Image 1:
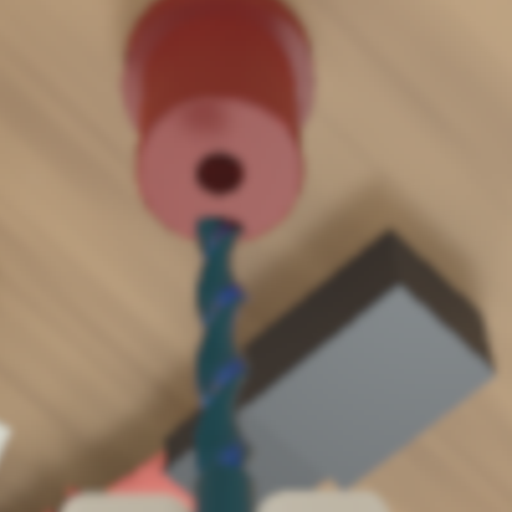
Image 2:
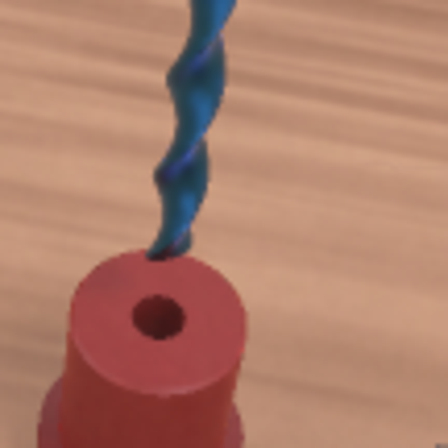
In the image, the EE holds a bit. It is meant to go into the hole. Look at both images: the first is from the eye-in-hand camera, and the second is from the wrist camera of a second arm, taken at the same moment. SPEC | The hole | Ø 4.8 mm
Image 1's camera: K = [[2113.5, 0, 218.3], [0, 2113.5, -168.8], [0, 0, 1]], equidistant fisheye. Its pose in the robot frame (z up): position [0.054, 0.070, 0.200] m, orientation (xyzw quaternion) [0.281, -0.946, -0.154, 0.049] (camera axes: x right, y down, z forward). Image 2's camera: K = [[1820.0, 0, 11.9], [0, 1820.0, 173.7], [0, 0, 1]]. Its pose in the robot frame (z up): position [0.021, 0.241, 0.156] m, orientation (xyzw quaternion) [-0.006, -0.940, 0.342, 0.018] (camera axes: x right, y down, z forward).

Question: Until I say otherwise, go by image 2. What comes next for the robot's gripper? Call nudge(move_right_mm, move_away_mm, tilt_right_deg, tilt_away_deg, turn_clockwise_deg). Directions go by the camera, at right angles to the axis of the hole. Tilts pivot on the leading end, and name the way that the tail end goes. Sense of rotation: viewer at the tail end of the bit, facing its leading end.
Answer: nudge(0.0, 0.0, 0, 0, 0)
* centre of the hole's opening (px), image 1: (219, 173)
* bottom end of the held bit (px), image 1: (220, 225)
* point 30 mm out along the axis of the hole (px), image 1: (222, 345)
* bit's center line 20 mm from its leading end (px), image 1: (222, 344)
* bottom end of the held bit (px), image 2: (169, 249)
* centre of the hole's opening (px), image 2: (158, 317)
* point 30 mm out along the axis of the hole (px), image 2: (194, 88)
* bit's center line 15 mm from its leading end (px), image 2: (187, 132)
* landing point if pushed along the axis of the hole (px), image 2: (158, 317)
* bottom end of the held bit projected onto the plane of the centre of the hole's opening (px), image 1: (219, 173)

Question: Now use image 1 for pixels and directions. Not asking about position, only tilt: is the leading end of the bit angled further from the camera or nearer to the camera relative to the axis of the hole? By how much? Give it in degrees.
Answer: 0°
